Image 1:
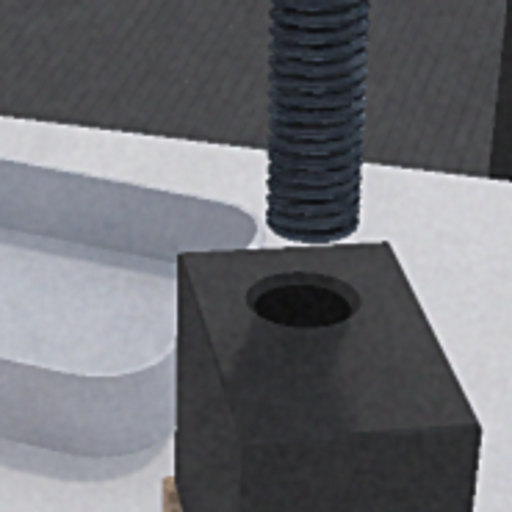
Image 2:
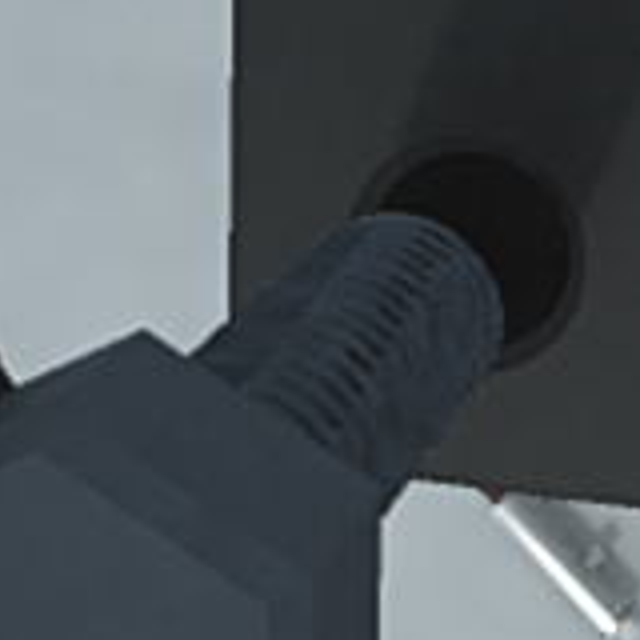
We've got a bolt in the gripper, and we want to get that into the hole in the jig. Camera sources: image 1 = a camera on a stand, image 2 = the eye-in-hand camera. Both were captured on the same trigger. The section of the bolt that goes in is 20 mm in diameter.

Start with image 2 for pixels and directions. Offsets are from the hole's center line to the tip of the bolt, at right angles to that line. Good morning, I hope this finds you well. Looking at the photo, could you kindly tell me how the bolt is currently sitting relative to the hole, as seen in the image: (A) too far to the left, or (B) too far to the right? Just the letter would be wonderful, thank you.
A

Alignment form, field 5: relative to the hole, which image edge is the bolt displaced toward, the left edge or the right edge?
Left edge

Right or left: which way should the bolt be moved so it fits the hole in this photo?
right

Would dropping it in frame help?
No

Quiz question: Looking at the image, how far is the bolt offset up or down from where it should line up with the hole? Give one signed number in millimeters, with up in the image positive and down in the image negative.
-1 mm

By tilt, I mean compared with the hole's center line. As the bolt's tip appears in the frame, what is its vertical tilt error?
Tip tilted up
